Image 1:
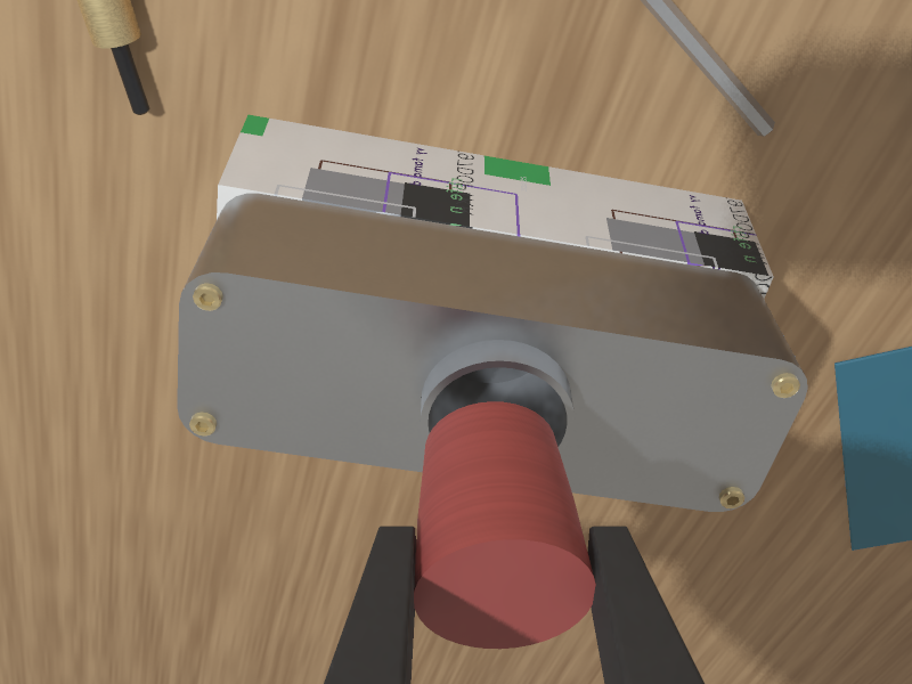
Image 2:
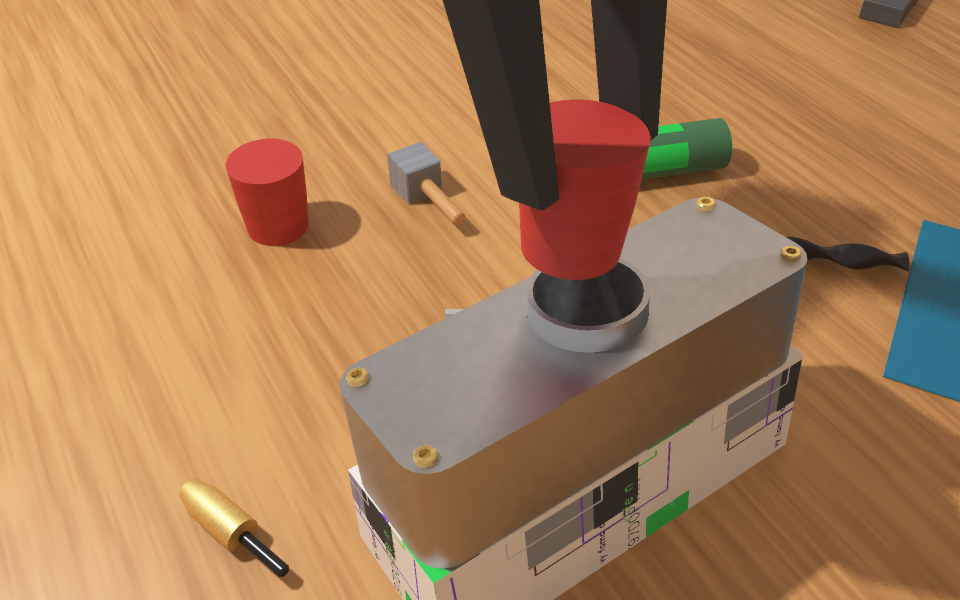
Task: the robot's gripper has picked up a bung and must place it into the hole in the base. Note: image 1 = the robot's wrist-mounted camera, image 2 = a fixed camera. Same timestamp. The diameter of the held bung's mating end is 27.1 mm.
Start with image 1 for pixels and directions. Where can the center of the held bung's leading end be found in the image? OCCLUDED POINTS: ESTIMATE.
(490, 449)
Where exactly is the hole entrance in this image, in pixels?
(497, 424)
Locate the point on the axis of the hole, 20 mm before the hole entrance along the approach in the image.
(501, 494)
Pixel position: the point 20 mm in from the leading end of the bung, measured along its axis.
(498, 536)
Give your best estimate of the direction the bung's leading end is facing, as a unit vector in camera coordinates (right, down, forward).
[-0.04, -0.63, 0.77]
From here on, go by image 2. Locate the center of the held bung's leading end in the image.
(570, 247)
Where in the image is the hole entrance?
(587, 289)
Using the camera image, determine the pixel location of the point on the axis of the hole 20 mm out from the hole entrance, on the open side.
(588, 223)
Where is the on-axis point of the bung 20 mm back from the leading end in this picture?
(578, 178)
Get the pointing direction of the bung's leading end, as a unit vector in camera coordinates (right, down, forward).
[-0.02, 0.74, 0.67]
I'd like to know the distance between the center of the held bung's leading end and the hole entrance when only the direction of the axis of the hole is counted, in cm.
1.2
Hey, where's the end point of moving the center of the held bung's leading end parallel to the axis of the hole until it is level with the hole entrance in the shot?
(570, 286)
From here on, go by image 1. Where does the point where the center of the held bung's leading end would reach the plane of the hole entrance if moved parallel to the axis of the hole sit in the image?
(488, 408)
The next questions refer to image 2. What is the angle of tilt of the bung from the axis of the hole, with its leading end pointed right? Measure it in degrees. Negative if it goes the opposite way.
-5.7
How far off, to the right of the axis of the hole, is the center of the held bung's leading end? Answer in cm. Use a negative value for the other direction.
-0.4
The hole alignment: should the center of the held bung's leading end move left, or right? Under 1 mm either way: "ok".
right
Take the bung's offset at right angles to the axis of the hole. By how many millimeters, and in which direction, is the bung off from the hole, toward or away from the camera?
1 mm away from the camera
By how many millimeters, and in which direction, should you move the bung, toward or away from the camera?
1 mm toward the camera
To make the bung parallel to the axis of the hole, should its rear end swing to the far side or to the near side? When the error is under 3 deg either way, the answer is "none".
none
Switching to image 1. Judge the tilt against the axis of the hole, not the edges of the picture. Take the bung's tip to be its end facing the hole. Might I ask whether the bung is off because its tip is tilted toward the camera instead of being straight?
Yes
